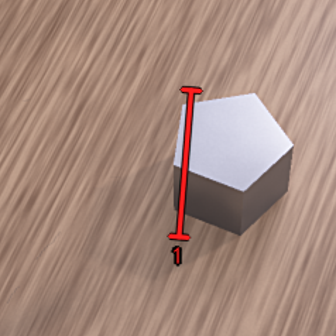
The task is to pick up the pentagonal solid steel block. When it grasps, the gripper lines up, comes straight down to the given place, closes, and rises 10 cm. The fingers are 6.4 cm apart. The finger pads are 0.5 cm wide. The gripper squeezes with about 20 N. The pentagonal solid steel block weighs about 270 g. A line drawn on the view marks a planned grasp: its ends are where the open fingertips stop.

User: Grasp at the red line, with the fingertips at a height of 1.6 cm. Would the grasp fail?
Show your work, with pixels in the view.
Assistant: Open fingertips: [179, 236] and [191, 90]
Way in: clear.
The fingers overlap it by 1.3 cm from their tips.
Width at the pads: 2.8 cm
Once gripped, the pads press on it about 20° from head-on.
Weight: about 270 g
Center of mass: [228, 162], 1.6 cm horizontally from the middle of where it's gripped
The pads can hold that.
Answer: No
